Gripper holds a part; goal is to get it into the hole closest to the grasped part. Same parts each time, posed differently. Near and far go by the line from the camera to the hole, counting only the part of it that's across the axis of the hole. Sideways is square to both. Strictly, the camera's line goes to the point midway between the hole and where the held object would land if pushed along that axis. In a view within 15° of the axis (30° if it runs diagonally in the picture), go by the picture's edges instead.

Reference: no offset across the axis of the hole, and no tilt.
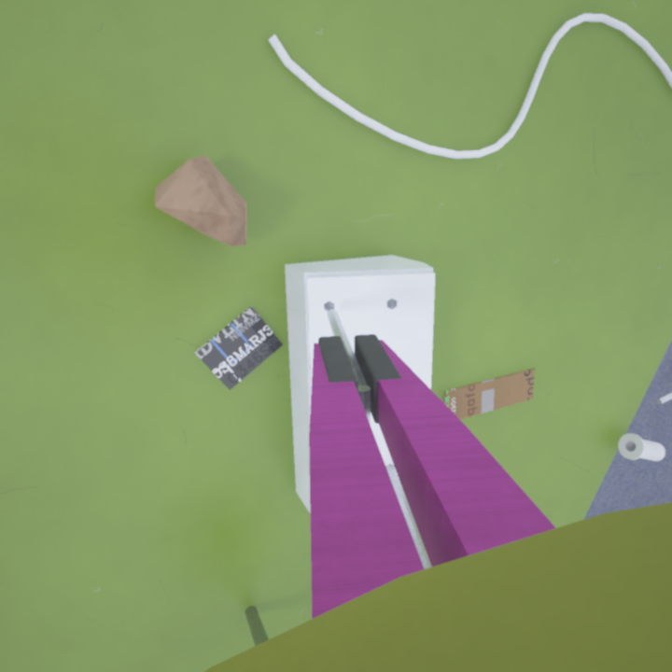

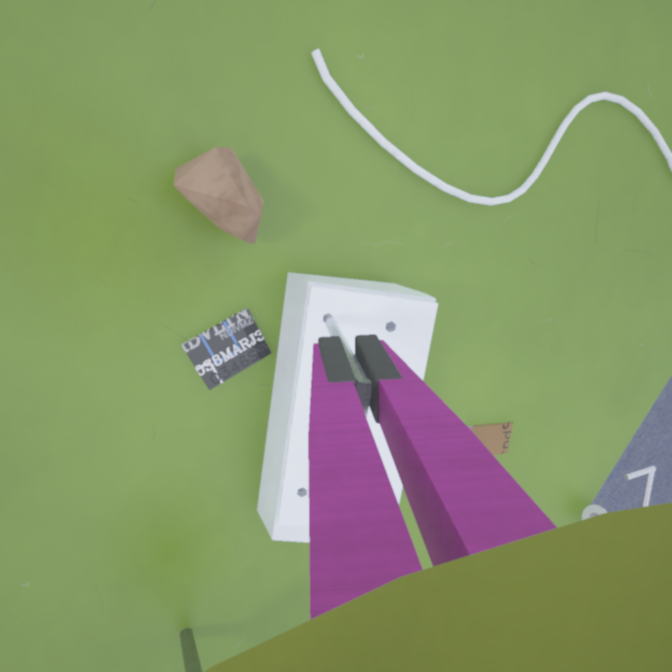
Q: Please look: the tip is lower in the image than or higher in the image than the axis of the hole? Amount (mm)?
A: 0.0 mm
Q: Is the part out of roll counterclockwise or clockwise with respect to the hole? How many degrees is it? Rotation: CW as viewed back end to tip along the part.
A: 0.0°
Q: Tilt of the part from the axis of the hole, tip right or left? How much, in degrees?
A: 0.0°
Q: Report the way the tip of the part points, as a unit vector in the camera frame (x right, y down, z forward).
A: [-0.11, -0.22, 0.97]

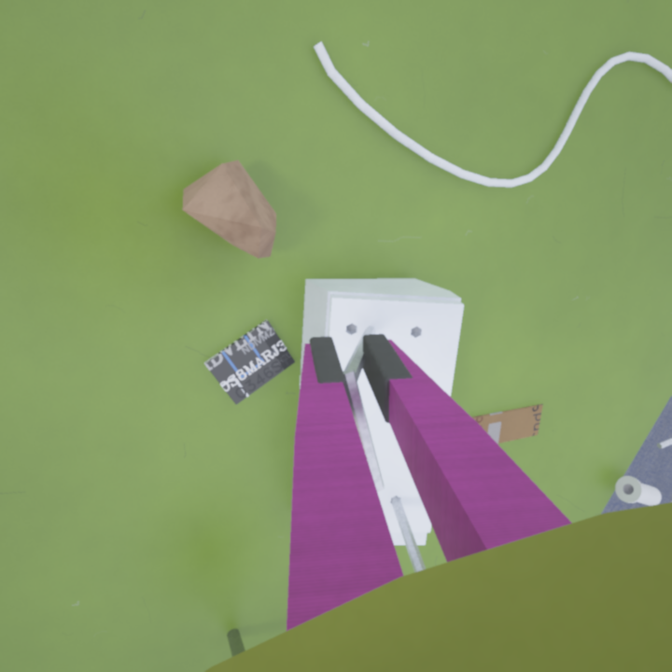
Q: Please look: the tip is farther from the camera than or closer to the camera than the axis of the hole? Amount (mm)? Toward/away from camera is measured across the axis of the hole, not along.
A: 3.5 mm farther
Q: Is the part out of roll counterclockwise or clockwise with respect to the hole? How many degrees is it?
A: 19.0° counterclockwise
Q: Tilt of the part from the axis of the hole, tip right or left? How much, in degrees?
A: 8.2° right
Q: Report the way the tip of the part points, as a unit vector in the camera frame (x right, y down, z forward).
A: [0.13, -0.16, 0.98]

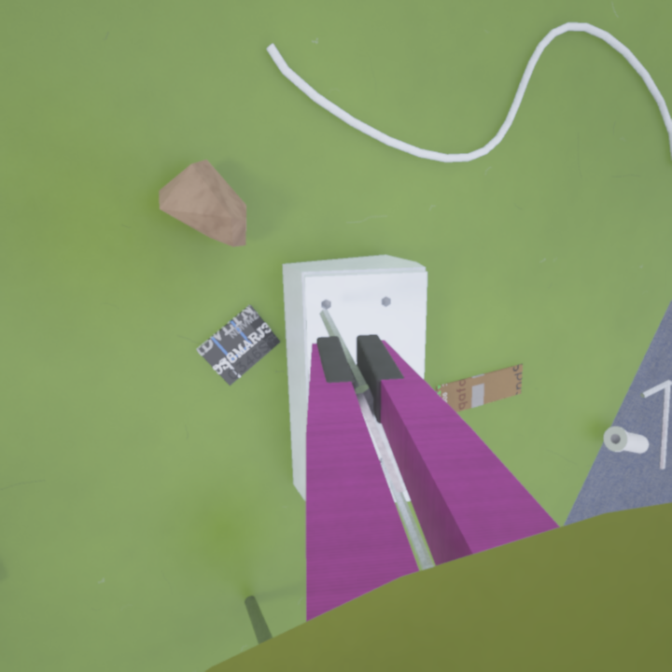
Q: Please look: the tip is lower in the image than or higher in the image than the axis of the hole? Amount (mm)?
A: 1.3 mm higher
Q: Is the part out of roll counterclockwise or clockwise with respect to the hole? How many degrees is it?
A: 20.7° counterclockwise
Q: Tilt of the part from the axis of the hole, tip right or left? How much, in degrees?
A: 1.4° left
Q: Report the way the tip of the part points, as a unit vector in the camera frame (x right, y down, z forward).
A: [-0.14, -0.29, 0.95]

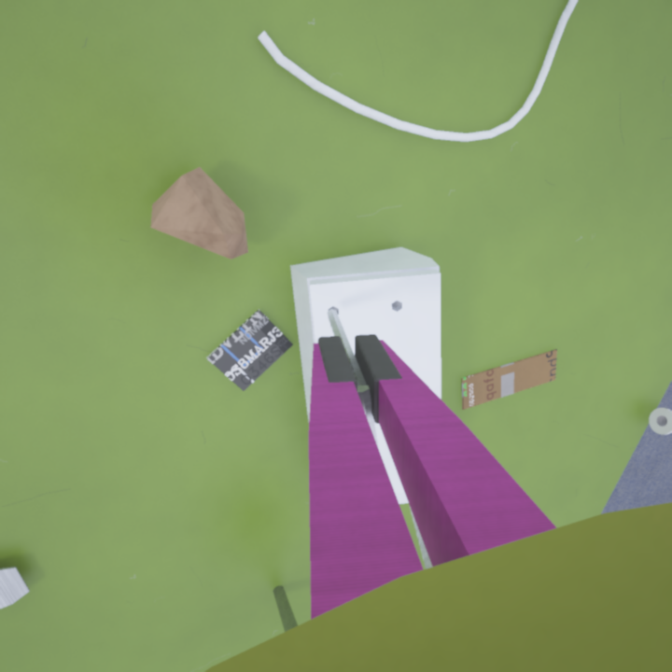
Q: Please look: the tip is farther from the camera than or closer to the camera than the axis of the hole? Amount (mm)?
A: 2.7 mm closer
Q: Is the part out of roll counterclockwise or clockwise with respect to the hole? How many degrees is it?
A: 4.7° counterclockwise
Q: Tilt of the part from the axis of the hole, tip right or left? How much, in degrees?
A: 3.8° left
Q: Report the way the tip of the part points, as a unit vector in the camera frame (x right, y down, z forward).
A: [-0.10, -0.29, 0.95]

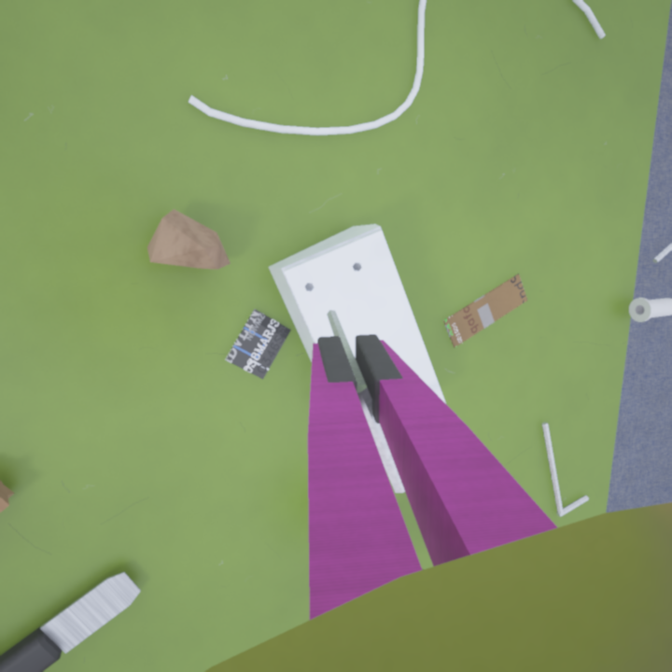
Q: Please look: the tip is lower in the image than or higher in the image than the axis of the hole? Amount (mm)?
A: 1.6 mm higher
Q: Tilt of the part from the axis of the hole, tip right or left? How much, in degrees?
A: 0.1° left
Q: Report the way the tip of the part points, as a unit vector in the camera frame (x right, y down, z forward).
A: [-0.10, -0.29, 0.95]

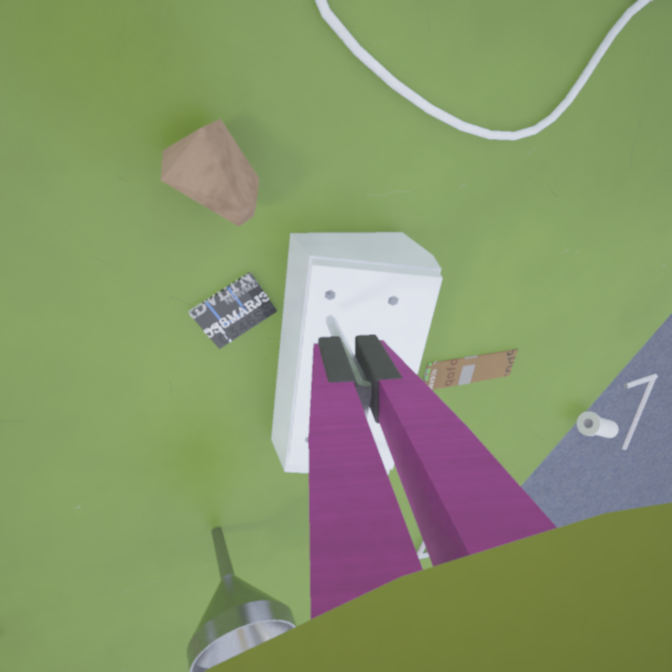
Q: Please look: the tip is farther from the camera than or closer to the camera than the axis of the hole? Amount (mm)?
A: 4.9 mm farther
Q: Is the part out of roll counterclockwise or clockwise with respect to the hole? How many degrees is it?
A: 1.4° clockwise
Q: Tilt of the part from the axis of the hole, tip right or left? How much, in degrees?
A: 4.2° left
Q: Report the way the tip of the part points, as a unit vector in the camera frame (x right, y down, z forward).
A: [-0.11, -0.25, 0.96]

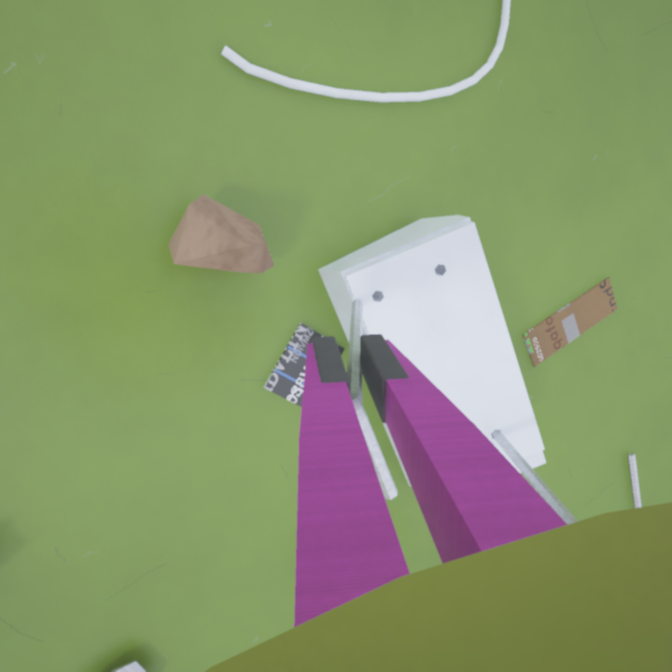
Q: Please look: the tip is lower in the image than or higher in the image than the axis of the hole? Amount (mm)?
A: 2.5 mm lower
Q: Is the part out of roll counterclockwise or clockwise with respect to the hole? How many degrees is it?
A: 1.2° clockwise
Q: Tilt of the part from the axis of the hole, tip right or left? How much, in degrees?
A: 8.6° right
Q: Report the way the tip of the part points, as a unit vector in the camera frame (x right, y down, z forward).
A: [0.05, -0.37, 0.93]
